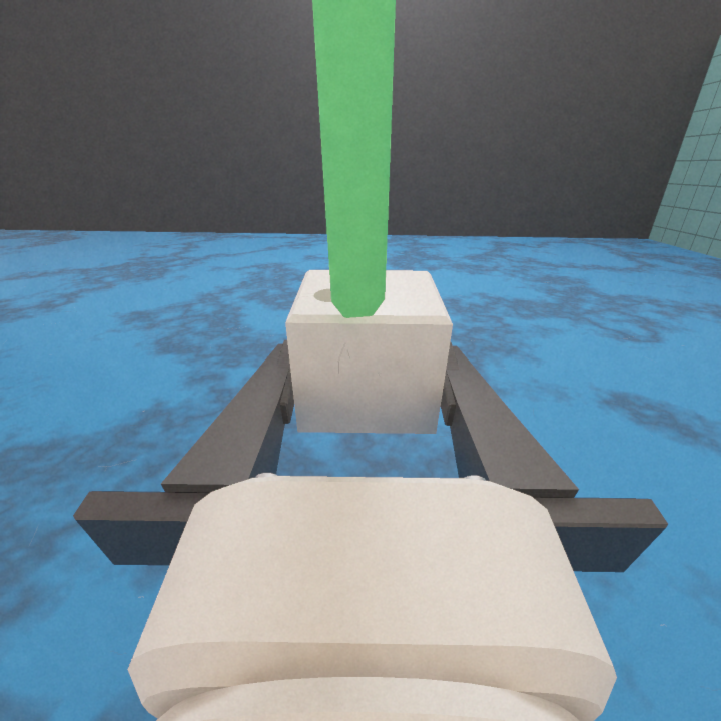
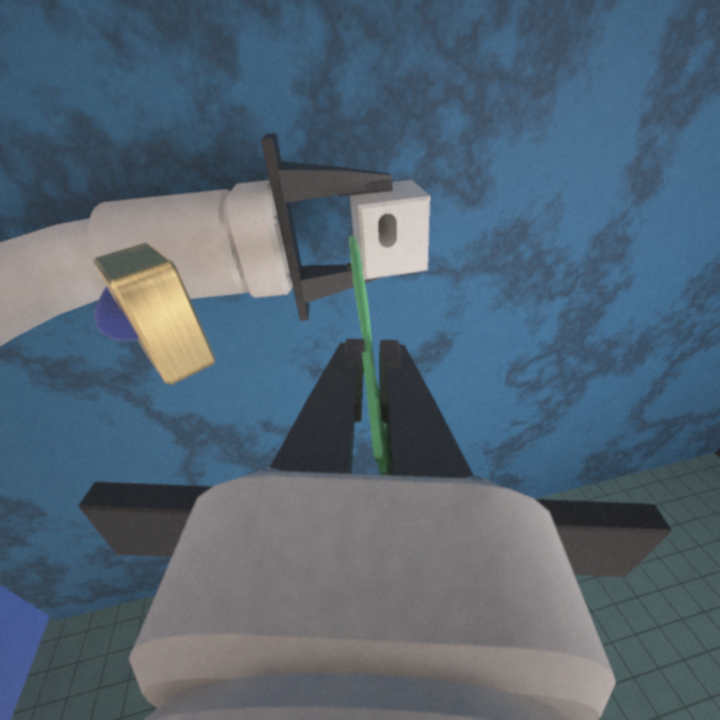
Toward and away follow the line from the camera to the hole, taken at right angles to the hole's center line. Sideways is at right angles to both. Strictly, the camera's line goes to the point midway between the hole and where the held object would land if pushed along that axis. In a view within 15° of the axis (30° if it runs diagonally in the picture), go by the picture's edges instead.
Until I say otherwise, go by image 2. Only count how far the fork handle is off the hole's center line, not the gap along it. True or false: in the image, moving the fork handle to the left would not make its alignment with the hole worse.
False
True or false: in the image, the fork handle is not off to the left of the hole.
False
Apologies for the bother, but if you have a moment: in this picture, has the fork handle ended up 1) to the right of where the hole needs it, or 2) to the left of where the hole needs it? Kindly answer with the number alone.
2
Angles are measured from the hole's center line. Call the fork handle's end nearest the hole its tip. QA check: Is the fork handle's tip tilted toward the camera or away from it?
The tip is tilted 3° away from the camera.
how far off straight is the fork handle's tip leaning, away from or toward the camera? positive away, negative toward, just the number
+3°
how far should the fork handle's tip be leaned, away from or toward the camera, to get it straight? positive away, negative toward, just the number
-3°
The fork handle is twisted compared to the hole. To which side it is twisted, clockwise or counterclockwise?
Counterclockwise
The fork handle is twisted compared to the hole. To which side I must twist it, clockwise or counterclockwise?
Clockwise
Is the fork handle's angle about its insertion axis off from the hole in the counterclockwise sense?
Yes.
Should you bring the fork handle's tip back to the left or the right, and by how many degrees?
The left, 4°
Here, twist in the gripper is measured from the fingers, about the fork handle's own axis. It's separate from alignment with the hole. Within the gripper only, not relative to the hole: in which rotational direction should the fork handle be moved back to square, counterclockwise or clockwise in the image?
Clockwise
